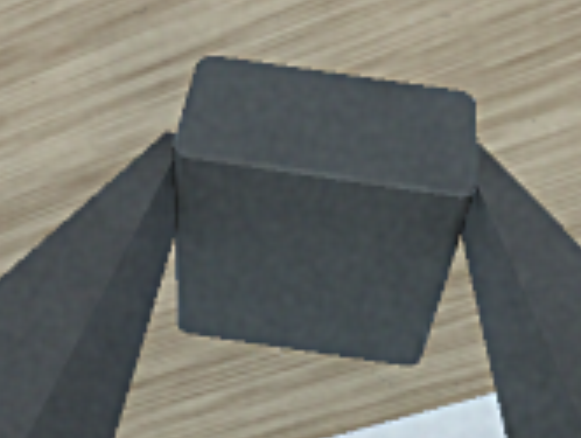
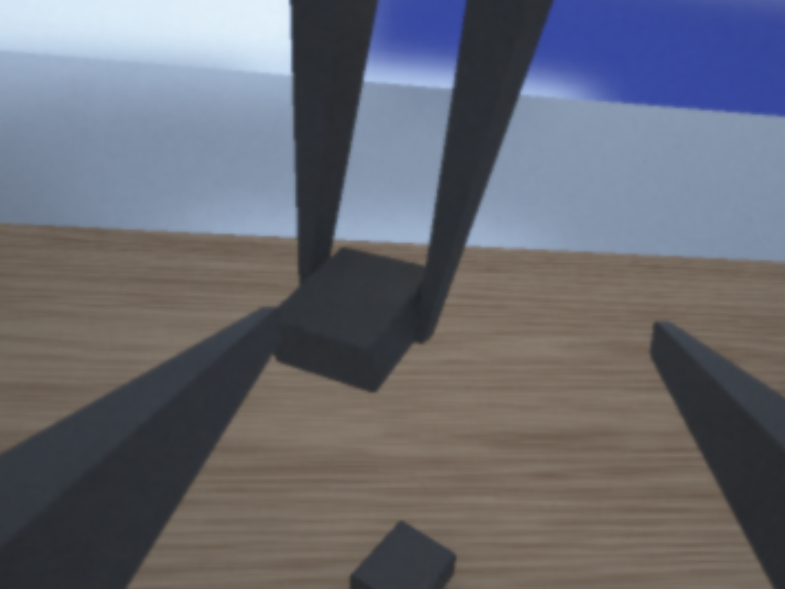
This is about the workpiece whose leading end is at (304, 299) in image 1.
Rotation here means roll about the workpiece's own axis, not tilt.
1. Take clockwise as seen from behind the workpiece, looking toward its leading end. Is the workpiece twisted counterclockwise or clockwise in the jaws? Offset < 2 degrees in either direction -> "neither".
Clockwise
